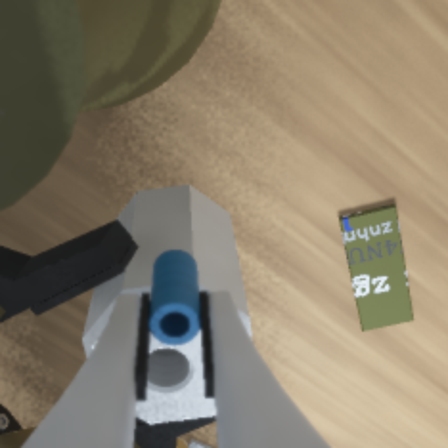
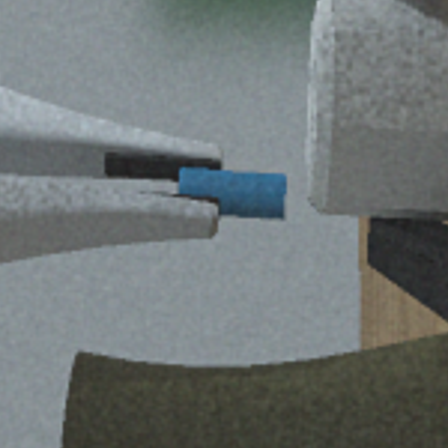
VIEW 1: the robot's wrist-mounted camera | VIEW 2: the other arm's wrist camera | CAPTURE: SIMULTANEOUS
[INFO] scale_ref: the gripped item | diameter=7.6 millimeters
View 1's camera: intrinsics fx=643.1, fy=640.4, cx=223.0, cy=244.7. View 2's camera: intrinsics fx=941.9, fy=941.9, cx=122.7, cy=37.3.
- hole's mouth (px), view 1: [165, 370]
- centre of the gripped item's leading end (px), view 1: [175, 269]
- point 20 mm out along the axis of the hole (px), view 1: [163, 444]
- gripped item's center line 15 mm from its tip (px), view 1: [175, 315]
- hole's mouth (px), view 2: [313, 97]
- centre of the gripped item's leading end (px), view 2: [285, 197]
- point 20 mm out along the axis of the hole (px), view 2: [179, 90]
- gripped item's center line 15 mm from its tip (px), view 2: [195, 191]
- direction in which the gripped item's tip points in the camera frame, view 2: [0.99, 0.04, -0.15]
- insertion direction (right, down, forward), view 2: [0.99, 0.04, -0.15]
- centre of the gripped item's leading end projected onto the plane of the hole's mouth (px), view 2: [304, 198]
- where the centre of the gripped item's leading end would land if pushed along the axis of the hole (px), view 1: [175, 261]
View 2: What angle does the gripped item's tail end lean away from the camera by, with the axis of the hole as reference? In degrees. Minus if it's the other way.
0.0
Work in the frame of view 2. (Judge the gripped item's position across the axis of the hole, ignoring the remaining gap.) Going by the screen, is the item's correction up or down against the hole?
The correction is up on the screen.
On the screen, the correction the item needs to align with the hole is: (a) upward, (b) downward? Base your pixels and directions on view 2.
(a) upward
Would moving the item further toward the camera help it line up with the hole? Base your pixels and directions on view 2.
Yes
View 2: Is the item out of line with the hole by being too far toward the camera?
No
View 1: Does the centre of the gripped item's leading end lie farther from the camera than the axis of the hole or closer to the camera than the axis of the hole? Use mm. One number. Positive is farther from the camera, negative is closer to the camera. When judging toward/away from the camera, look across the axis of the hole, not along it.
-23.6
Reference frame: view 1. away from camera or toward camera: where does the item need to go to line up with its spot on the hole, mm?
away from camera, 23.6 mm
